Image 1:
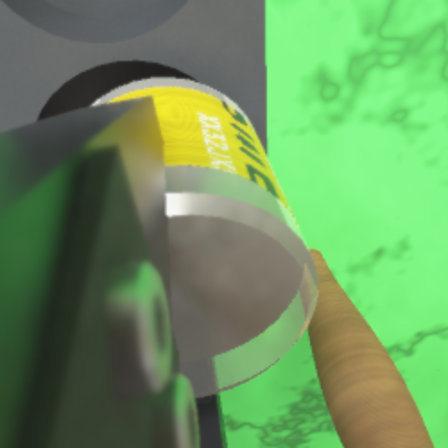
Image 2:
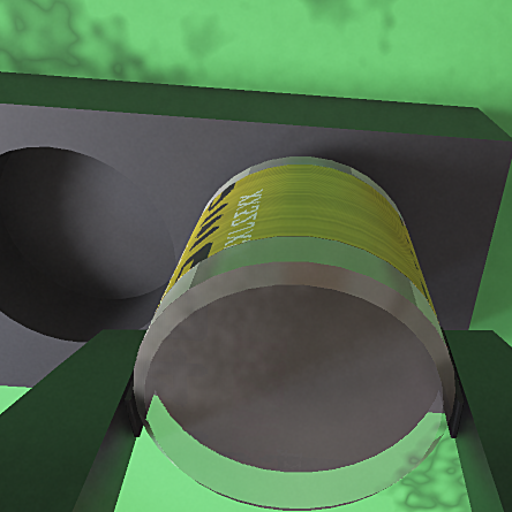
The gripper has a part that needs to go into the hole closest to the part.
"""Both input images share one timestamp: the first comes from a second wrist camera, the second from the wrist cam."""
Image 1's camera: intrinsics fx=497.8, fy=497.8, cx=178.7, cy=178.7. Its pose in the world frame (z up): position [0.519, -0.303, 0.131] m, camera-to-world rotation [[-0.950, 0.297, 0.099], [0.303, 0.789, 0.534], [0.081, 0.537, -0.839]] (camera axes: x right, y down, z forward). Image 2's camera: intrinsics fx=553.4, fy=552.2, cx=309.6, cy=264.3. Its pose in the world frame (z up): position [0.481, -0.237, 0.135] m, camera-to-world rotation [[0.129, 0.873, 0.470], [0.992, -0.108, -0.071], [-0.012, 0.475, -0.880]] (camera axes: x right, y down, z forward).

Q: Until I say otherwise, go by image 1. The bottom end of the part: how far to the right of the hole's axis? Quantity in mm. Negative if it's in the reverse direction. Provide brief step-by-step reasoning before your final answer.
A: Leading end at (163, 166), hole at (134, 158)
Gap along the axis ≈ 6.1 mm
Pushed straight in, it lands at (161, 152)
Its miss has a component of 27.2 px right
Scale that way ≈ 4.27 px/mm
Offset = 27.2 / 4.27 = 6.4 mm
Answer: +6.4

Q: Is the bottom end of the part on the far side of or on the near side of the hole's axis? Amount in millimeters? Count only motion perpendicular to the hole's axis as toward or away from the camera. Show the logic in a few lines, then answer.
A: Image 1: leading end at (163, 166), hole at (134, 158)
Image 2: leading end at (301, 256), hole at (302, 269)
Let g be the gap along the axis, d the offset away from image 1's camera, and s the offset to the right in image 1
s ≈ 6.4 mm
In image 1 it looks 1.9 mm out along the axis: 0.5 g + 0.86 d - 0.05 s = 1.9
In image 2 it looks -0.3 mm across the axis (right is positive): 0.99 d + 0.11 s = -0.3
Solving: g = 6.2 mm, d = -1.0 mm
Answer: 1.0 mm to the near side
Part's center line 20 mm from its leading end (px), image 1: (168, 220)
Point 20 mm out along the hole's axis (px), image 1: (135, 208)
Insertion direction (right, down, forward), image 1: [-0.08, -0.54, 0.84]
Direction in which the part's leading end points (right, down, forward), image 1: [-0.08, -0.54, 0.84]
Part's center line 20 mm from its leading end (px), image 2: (299, 310)
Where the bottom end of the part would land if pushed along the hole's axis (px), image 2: (302, 243)

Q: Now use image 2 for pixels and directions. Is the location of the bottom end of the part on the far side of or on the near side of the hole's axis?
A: Near side
